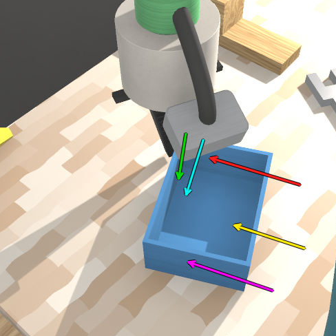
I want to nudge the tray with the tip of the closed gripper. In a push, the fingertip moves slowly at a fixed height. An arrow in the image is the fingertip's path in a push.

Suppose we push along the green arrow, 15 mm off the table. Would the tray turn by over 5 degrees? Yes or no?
Yes
